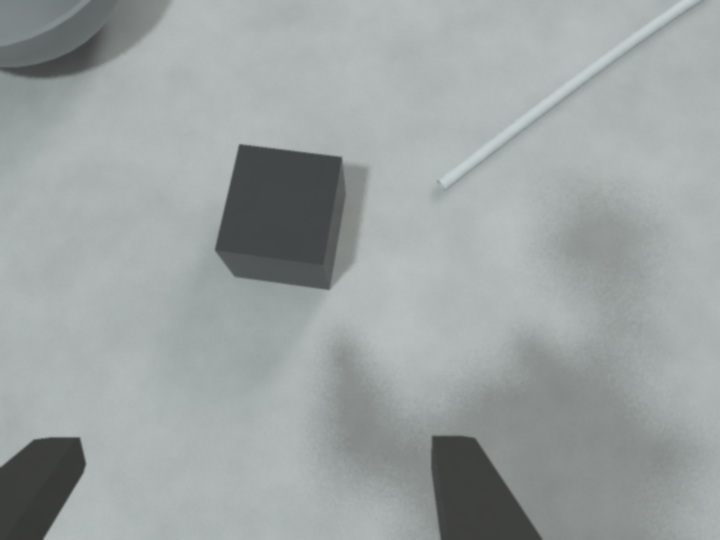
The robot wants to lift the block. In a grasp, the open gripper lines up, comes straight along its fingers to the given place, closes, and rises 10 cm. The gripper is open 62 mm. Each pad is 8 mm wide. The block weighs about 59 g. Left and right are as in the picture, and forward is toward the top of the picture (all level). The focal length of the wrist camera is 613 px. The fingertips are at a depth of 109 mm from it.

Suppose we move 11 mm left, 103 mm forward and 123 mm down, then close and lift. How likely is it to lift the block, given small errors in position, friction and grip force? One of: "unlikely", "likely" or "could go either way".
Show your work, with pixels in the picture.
Open fingertips: (221, 199) and (368, 197)
Their height above the table: 15 mm
Way in: clear.
The fingers overlap it by 29 mm from their tips.
Width at the pads: 44 mm
Once gripped, the pads press on it head-on.
Weight: about 59 g
Center of mass: (286, 219)
The pads can hold that.
Answer: likely
